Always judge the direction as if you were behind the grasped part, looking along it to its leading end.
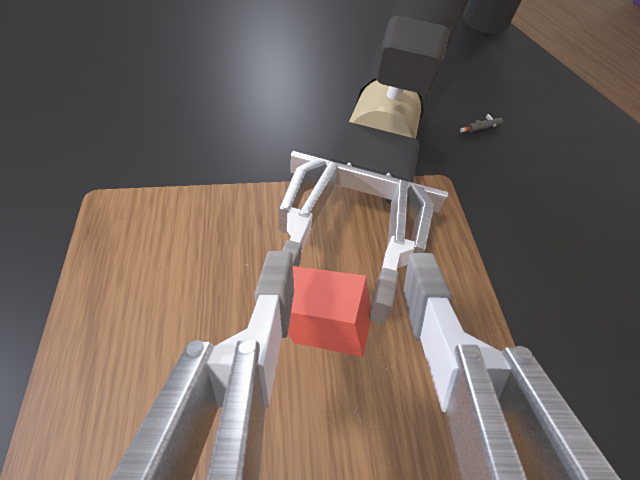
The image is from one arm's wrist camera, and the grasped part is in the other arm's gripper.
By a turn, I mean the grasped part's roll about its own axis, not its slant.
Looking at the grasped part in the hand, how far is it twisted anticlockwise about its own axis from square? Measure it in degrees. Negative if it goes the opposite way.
-16

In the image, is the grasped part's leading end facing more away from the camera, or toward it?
Toward

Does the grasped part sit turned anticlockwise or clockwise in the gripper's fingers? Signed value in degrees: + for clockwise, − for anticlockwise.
16
